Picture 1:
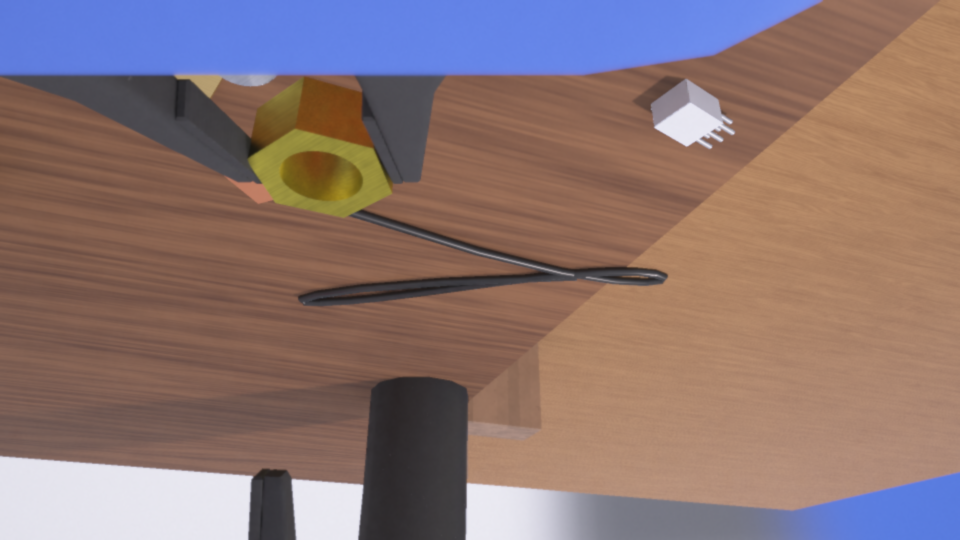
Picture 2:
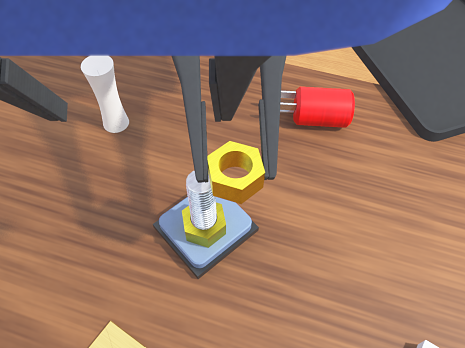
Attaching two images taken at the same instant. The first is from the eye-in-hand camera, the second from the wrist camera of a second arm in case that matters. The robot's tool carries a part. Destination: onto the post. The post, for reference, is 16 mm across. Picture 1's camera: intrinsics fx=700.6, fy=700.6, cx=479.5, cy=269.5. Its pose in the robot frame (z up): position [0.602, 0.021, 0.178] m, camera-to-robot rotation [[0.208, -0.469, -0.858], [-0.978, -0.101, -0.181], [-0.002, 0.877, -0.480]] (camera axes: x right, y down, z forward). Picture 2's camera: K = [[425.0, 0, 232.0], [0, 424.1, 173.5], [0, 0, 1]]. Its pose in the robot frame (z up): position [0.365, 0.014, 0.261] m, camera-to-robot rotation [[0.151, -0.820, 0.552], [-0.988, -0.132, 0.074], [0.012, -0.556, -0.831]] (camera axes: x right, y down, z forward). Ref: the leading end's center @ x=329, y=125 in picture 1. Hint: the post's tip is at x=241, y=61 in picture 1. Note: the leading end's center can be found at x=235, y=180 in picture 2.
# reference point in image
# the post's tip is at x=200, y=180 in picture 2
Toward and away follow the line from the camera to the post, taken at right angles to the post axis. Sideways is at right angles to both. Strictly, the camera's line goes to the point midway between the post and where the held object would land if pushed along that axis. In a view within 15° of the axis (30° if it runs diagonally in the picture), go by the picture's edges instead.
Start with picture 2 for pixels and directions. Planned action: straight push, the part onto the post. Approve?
Not yet. Shift the part 18 mm to the left and 7 mm away from the viewer. Then slide it straight on.
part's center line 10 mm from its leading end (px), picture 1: x=323, y=163
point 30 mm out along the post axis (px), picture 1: x=215, y=177
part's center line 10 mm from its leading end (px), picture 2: x=235, y=168
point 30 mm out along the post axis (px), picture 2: x=197, y=146
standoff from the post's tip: 11 mm
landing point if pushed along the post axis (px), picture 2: x=234, y=191
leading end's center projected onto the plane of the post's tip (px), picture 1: x=334, y=87

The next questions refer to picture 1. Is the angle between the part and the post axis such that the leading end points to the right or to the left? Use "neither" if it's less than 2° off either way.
neither
